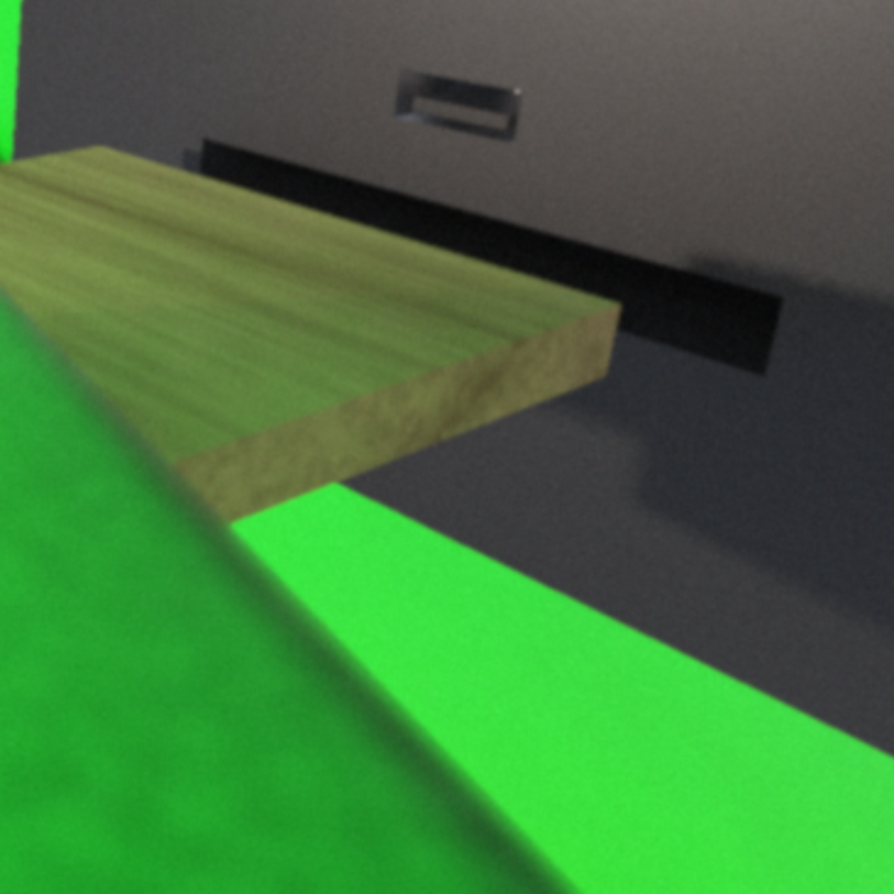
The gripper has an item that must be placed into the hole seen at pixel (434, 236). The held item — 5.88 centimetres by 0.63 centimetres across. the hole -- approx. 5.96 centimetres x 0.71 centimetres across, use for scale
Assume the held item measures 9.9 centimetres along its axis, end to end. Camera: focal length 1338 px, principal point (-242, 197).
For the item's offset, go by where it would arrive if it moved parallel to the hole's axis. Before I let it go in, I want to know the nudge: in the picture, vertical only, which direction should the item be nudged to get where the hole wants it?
Down

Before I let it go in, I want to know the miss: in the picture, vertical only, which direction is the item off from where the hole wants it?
Up

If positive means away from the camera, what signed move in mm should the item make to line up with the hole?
-6.5 mm

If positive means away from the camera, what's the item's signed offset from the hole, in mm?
+6.5 mm
